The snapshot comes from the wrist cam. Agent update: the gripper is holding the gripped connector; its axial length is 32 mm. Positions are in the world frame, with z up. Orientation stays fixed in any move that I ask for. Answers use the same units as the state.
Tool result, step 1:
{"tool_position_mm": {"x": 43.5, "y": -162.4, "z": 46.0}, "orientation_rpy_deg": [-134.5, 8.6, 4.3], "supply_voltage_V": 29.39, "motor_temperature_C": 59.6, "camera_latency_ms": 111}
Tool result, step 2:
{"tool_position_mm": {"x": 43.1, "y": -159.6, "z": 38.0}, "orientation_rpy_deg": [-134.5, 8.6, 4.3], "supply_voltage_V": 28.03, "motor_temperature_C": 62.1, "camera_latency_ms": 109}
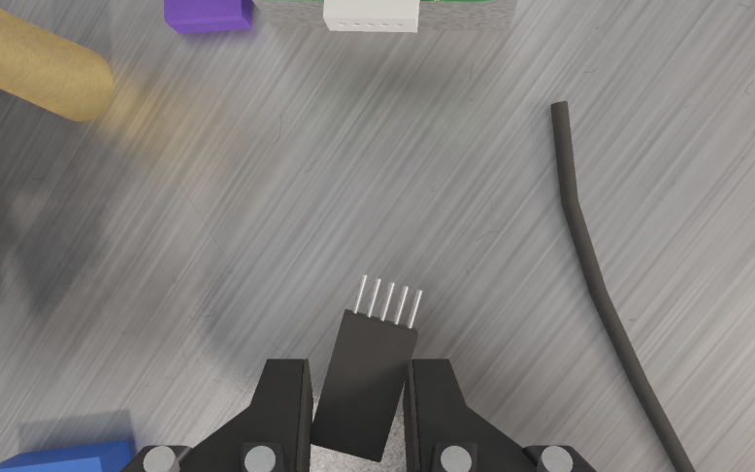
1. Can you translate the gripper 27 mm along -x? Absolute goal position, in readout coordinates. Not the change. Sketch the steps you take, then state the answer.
Now at {"x": 43.1, "y": -159.6, "z": 38.0}
Move by {"x": -27.0, "y": 0.0, "z": 0.0}
x: 43.1 - 27.0 = 16.1
y: -159.6 + 0.0 = -159.6
z: 38.0 + 0.0 = 38.0
=> {"x": 16.1, "y": -159.6, "z": 38.0}

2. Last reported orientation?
[-134.5, 8.6, 4.3]

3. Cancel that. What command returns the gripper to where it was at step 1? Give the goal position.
{"x": 43.5, "y": -162.4, "z": 46.0}
